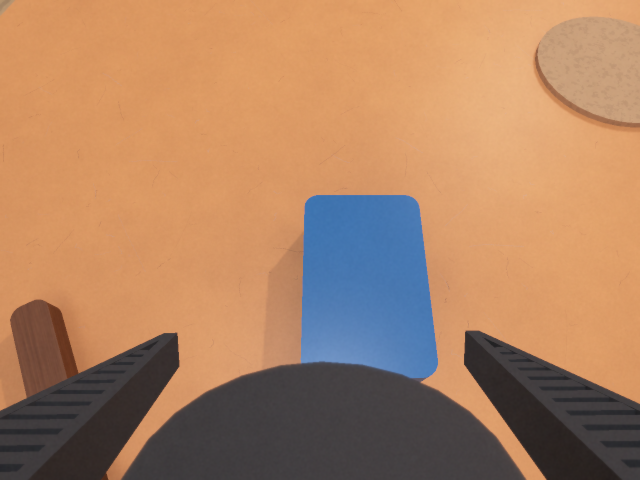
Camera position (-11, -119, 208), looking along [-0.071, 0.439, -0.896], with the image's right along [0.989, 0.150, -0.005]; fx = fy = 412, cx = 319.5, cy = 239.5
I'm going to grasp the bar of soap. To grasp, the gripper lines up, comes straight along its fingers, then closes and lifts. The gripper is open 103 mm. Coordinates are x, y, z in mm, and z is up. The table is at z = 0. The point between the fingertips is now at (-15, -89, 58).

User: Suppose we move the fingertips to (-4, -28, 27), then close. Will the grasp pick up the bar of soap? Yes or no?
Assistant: Yes

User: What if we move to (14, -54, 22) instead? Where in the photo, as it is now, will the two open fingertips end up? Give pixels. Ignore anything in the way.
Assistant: (284, 300) and (503, 298)

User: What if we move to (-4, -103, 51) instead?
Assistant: (202, 397) and (489, 395)
